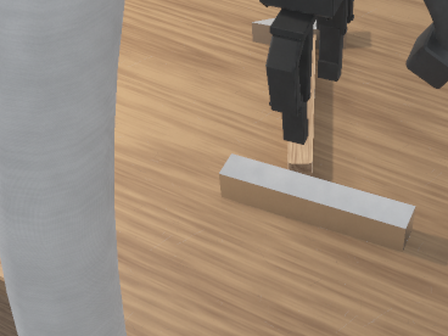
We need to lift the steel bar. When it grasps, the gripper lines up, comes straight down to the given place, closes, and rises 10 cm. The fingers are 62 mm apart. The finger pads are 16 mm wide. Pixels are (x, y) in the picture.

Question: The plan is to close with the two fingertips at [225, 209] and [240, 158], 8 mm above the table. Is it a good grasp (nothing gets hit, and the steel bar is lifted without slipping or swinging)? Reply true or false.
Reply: false
